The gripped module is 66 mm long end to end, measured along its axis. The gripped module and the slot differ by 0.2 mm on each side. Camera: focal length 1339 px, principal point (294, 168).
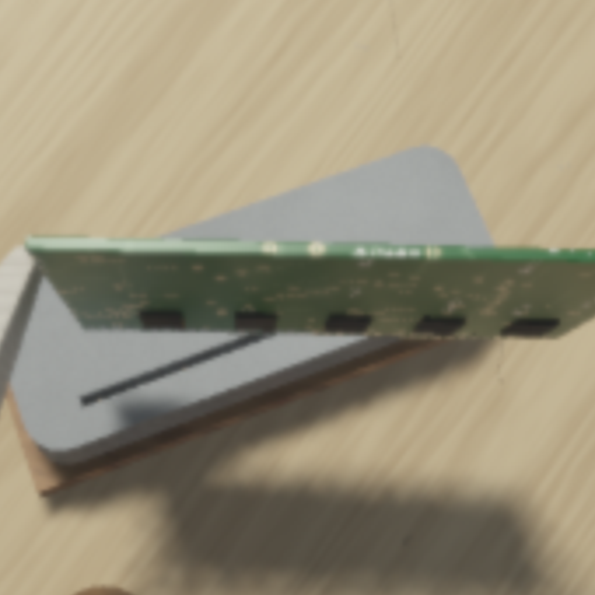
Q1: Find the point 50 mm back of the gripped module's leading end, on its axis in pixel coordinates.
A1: (348, 274)

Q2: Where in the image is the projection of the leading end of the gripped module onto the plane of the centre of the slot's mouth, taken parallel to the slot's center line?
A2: (305, 369)

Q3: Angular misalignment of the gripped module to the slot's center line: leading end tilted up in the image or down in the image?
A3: up

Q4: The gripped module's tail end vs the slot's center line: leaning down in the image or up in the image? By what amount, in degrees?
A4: down, 5°

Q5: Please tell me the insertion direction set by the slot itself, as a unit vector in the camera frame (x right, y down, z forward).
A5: [-0.08, 0.35, 0.93]

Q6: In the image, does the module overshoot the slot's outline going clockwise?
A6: Yes.

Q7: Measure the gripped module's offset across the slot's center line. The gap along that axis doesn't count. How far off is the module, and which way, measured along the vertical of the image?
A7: 7.7 mm toward the bottom

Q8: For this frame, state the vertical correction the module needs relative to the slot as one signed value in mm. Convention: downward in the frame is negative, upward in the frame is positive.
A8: +7.7 mm

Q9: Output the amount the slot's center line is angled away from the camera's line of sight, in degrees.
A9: 14°

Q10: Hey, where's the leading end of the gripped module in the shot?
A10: (321, 330)

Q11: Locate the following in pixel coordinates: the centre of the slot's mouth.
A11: (280, 328)

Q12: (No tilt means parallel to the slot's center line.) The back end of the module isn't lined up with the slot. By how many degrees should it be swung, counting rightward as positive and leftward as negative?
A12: +2°

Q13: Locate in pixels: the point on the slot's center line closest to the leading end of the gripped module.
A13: (293, 284)

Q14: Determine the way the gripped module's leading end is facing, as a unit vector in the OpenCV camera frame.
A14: [-0.05, 0.26, 0.96]
